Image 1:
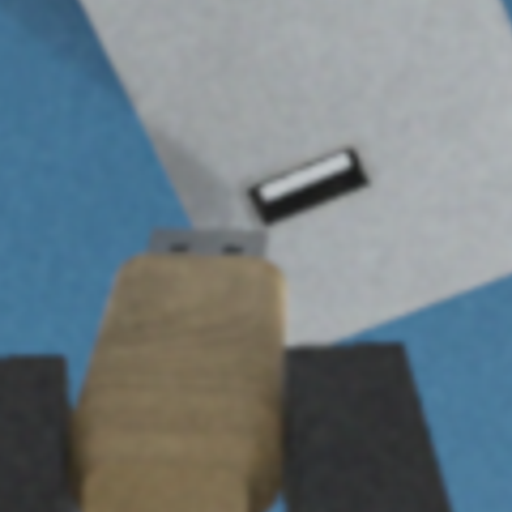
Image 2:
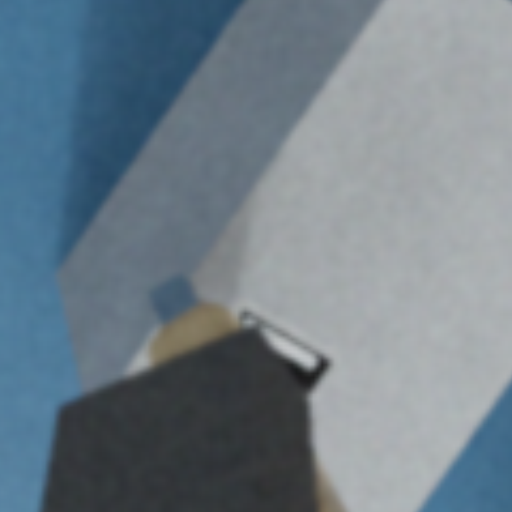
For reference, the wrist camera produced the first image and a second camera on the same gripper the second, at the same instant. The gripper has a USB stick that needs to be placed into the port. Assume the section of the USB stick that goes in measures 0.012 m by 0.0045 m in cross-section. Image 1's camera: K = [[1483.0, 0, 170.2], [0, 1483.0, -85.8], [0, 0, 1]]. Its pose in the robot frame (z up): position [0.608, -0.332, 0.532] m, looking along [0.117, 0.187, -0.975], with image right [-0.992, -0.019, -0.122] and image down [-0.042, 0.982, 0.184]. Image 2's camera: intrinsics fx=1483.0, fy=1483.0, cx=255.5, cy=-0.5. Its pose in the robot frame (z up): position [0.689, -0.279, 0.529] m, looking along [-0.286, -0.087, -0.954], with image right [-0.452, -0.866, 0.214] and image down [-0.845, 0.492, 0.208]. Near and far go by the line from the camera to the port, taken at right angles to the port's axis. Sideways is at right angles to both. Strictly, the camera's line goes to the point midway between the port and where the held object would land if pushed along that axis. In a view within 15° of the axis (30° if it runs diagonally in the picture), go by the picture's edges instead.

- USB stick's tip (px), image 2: [193, 324]

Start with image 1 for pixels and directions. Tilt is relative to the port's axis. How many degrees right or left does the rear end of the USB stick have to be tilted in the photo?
2° left.
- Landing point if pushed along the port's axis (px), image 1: [213, 233]

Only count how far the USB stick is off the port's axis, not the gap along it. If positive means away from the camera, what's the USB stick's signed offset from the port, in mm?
+7 mm

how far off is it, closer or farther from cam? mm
farther, 7 mm
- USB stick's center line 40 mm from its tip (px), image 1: [174, 453]
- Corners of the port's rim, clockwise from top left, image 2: [243, 308], [334, 361], [309, 397], [218, 344]
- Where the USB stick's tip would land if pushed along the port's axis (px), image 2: [187, 309]
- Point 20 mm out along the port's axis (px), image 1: [301, 266]
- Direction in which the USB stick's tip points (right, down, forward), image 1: [0.09, -0.17, 0.98]
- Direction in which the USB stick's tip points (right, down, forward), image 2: [-0.24, -0.23, 0.94]
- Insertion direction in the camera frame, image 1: [0.12, -0.18, 0.98]

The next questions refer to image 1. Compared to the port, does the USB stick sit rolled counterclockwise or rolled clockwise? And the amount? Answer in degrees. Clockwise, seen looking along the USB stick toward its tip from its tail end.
Clockwise, 25 degrees

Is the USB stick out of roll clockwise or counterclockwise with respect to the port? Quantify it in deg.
Clockwise, 25 degrees

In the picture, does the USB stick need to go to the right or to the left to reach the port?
It needs to go to the right.

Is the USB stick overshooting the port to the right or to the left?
left
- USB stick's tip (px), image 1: [209, 248]
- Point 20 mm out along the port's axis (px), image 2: [325, 445]
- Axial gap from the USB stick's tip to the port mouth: 4 mm
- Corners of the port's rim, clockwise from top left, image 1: [245, 188], [352, 144], [372, 185], [264, 228]
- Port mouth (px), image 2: [276, 353]
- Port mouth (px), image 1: [308, 186]
